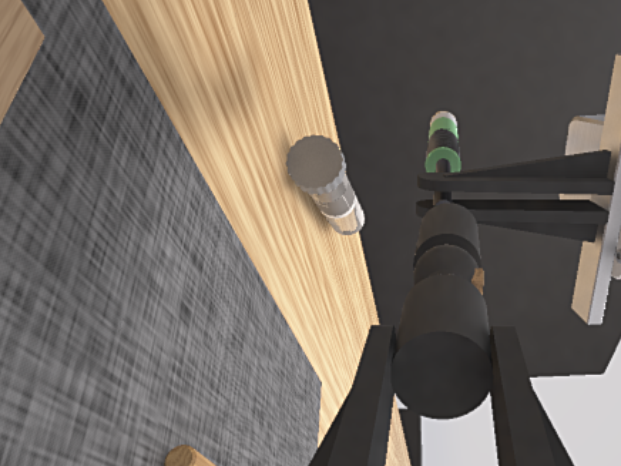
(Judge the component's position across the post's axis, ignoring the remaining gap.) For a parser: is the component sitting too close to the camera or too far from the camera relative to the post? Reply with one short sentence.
It is too close to the camera.
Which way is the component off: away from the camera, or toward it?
toward
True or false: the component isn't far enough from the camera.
True
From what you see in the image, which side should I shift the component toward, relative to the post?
The left
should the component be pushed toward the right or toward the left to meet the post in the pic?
toward the left
